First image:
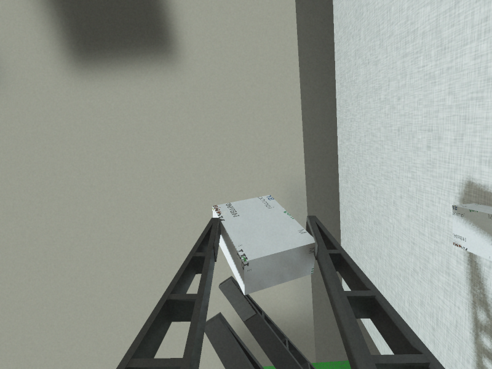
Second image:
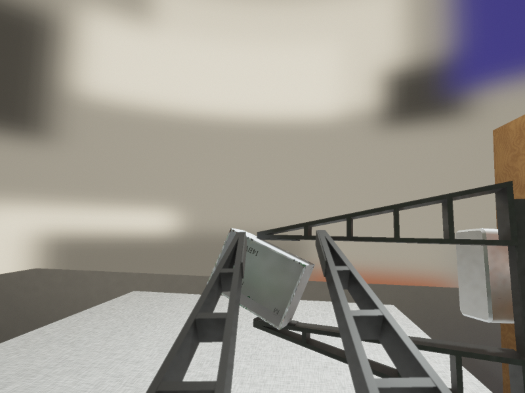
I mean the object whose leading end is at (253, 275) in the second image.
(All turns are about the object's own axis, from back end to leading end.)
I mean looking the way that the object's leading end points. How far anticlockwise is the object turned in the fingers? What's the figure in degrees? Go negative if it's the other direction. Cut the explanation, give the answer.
22.0
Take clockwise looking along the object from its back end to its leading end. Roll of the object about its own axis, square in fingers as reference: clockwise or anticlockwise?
anticlockwise
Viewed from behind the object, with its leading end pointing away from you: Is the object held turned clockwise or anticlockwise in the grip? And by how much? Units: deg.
22.0 deg anticlockwise
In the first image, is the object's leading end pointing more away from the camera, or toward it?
away
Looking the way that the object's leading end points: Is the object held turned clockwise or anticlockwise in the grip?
anticlockwise
